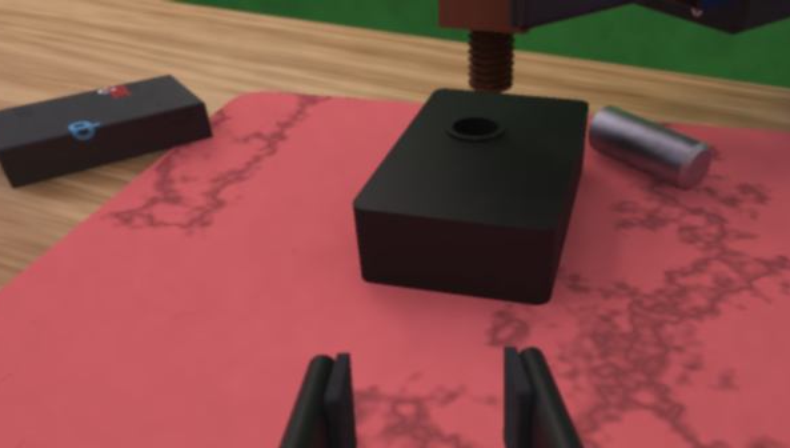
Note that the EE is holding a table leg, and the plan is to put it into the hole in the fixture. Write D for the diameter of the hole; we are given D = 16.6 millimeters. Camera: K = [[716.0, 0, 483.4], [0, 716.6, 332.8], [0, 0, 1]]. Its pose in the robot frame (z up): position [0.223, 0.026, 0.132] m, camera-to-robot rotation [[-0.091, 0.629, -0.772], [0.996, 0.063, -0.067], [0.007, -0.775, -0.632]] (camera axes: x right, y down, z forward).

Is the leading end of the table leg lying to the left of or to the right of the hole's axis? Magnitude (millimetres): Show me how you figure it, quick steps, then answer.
Bottom at (490, 85), hole at (475, 126)
Gap along the axis ≈ 13.5 mm
Pushed straight in, it lands at (490, 122)
Its miss has a component of 14.7 px right
Scale that way ≈ 2.79 px/mm
Offset = 14.7 / 2.79 = 5.3 mm
So: right, 5.3 mm
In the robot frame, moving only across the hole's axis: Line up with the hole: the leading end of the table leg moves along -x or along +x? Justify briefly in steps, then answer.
Move right ≈ -5.3 mm, along [-0.09, 1.00, 0.00]
Move to the far side ≈ -3.3 mm, along [-1.00, -0.09, 0.00]
x: -5.3 × -0.09 + -3.3 × -1.0 = 3.8 mm
So: +x
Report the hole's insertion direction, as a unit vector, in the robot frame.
[0.00, 0.00, -1.00]
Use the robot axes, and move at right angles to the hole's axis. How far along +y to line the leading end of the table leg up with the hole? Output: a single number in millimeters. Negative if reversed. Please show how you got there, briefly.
Move right ≈ -5.3 mm, along [-0.09, 1.00, 0.00]
Move to the far side ≈ -3.3 mm, along [-1.00, -0.09, 0.00]
y: -5.3 × 1.0 + -3.3 × -0.09 = -5.0 mm
So: -5.0
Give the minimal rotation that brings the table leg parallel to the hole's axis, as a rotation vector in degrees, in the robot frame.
[0, -1, 0]
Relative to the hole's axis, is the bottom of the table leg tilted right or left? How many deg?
0 degrees
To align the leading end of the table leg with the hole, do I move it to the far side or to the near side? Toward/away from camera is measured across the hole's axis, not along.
near side
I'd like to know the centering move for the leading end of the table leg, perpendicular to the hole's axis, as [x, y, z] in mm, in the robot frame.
[3.8, -4.9, 0.0]
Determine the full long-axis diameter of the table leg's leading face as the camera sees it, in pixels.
41 px
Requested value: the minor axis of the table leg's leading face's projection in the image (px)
15 px
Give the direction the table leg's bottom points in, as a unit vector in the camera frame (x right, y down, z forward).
[-0.01, 0.77, 0.64]
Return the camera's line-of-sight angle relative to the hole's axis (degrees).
67 degrees
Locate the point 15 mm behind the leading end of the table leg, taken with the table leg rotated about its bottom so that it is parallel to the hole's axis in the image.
(491, 40)
